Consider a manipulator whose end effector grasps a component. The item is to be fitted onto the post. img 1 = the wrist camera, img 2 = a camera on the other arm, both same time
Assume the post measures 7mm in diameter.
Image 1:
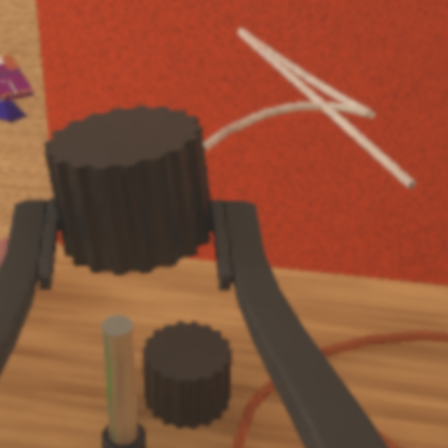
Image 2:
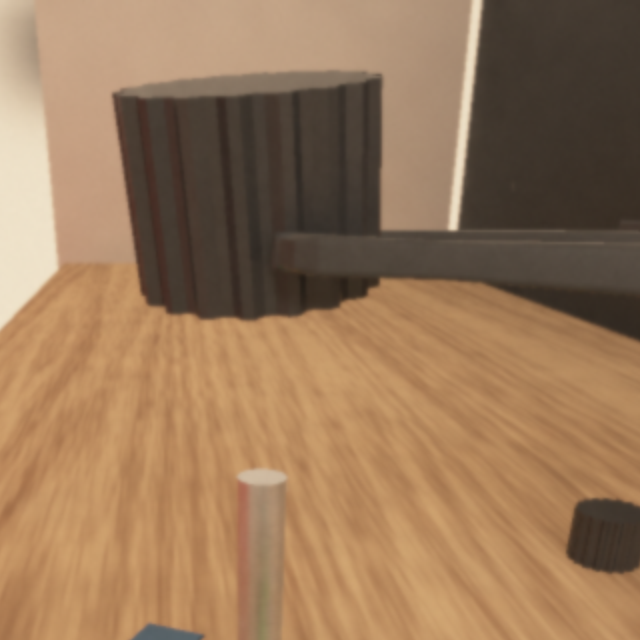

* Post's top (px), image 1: (117, 325)
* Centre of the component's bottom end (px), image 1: (138, 236)
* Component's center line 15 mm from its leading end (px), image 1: (128, 171)
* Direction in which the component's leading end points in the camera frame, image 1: [0.14, 0.91, 0.40]
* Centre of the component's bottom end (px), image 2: (260, 283)
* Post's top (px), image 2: (262, 476)
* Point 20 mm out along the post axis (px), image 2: (264, 329)
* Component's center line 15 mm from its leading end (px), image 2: (252, 158)
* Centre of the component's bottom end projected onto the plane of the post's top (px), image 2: (258, 464)
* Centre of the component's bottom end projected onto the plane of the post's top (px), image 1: (142, 328)

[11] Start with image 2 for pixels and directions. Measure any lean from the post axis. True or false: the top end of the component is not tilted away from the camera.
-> True

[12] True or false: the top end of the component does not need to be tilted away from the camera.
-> False

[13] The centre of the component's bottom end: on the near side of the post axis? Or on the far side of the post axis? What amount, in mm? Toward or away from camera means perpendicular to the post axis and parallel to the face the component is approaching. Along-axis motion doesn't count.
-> Far side, 6 mm

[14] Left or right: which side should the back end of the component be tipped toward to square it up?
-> Right

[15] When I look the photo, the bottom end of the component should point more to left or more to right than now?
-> left

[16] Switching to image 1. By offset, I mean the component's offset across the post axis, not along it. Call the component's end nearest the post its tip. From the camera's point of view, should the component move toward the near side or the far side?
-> Toward the far side.

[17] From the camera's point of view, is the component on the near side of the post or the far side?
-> The near side.
